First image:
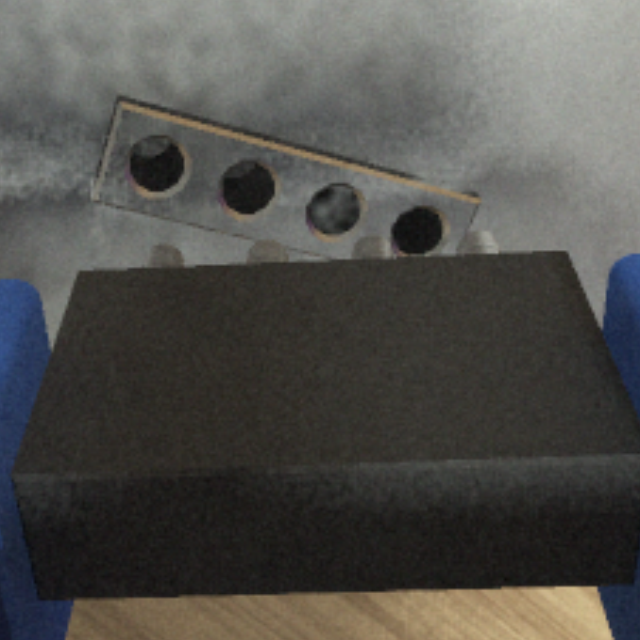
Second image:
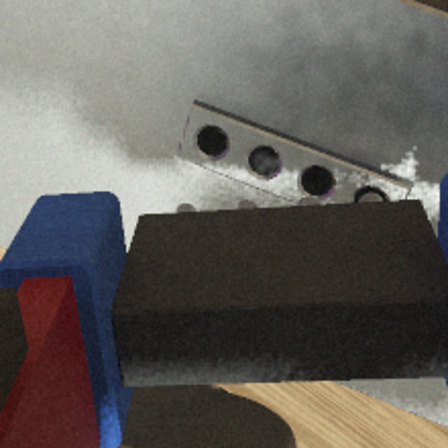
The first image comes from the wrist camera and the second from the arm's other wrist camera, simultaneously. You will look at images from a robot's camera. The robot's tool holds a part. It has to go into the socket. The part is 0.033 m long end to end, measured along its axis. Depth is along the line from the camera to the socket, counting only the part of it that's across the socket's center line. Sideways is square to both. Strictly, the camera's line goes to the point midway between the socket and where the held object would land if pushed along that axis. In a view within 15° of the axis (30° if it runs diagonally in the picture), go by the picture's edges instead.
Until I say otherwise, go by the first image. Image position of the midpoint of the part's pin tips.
(319, 255)
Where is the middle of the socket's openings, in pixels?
(293, 202)
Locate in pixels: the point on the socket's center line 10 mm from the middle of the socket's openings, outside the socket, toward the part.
(318, 248)
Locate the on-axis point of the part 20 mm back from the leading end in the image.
(325, 401)
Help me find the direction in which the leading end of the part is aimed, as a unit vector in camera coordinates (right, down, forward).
[0.03, -0.55, 0.84]
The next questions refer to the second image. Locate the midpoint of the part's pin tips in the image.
(276, 209)
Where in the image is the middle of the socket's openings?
(289, 172)
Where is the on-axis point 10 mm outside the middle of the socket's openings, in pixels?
(277, 203)
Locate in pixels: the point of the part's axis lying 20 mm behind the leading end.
(280, 282)
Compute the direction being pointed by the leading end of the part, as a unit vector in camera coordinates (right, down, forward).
[0.09, -0.46, 0.88]
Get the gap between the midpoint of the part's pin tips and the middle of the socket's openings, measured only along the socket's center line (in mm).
11.4
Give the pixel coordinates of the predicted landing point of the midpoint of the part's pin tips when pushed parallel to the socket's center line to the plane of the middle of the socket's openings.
(291, 173)
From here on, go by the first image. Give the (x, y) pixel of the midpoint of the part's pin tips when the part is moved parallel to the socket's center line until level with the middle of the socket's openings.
(291, 201)
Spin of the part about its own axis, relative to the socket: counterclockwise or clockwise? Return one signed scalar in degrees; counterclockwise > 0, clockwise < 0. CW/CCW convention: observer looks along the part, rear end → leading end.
22
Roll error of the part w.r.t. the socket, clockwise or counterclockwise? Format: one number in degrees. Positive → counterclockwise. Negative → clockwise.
22
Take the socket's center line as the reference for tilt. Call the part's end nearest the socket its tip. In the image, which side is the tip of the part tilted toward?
Right
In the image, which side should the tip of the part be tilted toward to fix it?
Left
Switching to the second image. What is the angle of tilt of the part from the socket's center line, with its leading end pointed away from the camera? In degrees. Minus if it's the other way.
6
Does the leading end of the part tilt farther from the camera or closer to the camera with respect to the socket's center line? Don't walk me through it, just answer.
Farther
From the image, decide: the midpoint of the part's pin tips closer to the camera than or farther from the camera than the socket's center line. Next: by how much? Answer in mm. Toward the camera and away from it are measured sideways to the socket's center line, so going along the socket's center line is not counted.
0.0 mm
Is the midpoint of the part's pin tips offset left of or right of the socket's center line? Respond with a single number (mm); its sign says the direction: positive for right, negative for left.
0.2
